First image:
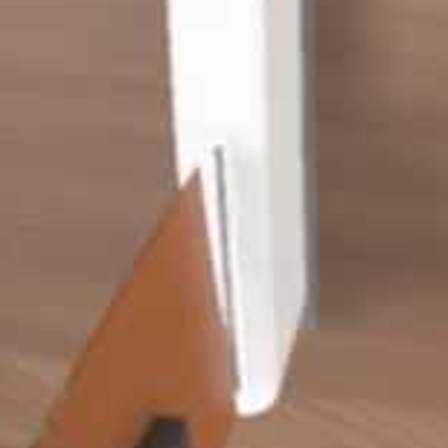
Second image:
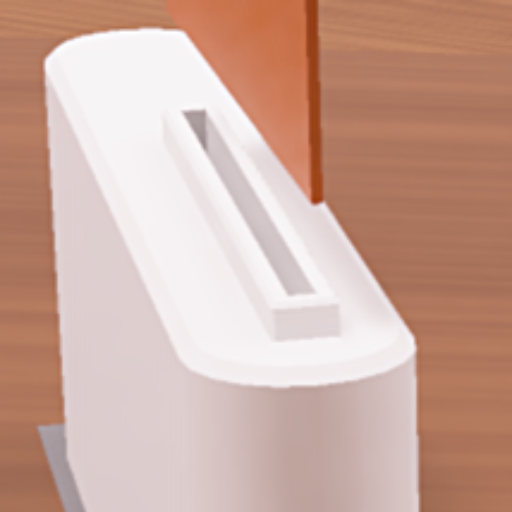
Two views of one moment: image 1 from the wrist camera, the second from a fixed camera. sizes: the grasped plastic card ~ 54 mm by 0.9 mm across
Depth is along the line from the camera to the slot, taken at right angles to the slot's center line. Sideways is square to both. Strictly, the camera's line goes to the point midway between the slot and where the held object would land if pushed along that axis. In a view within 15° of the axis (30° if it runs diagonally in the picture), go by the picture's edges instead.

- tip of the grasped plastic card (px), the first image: (218, 294)
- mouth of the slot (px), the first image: (226, 277)
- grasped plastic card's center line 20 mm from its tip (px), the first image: (191, 356)
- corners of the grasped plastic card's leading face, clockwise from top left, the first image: (197, 170), (202, 170), (238, 401), (234, 401)
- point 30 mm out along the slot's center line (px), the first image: (187, 362)
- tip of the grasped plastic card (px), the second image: (238, 101)
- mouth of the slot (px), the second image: (242, 194)
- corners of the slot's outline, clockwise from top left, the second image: (179, 110), (205, 108), (317, 293), (286, 296)
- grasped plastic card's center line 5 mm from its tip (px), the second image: (236, 38)
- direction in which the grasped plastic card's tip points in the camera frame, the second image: [0.04, 0.91, 0.42]
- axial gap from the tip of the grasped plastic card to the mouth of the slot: 7.4 mm
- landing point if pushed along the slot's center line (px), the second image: (242, 193)
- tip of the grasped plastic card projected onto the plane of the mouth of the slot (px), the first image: (226, 275)
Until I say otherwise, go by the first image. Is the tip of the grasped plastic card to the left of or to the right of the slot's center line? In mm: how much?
0.1 mm left
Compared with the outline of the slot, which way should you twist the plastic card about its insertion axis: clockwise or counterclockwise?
Twist it clockwise.
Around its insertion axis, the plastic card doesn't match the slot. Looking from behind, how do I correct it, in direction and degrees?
Clockwise by 3°
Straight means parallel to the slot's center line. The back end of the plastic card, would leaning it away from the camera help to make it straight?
No
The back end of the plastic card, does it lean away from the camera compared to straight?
Yes
